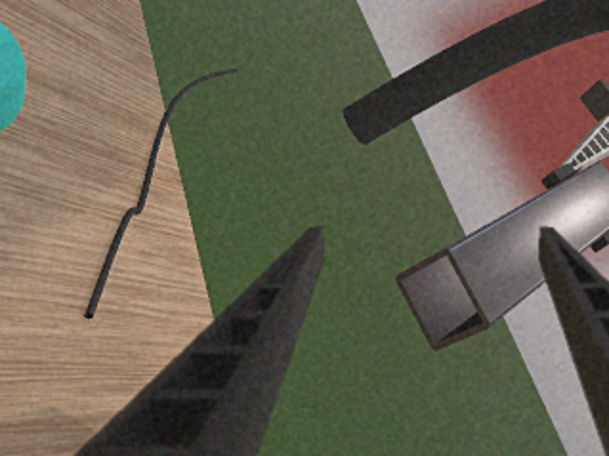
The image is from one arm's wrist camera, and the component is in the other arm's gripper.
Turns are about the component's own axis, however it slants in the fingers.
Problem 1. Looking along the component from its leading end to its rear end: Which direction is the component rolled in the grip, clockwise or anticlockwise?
clockwise
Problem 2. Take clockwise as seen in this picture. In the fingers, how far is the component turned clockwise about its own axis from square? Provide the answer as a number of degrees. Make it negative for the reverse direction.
8
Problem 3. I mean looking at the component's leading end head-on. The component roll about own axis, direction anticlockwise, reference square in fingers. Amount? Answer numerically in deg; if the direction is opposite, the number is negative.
-8
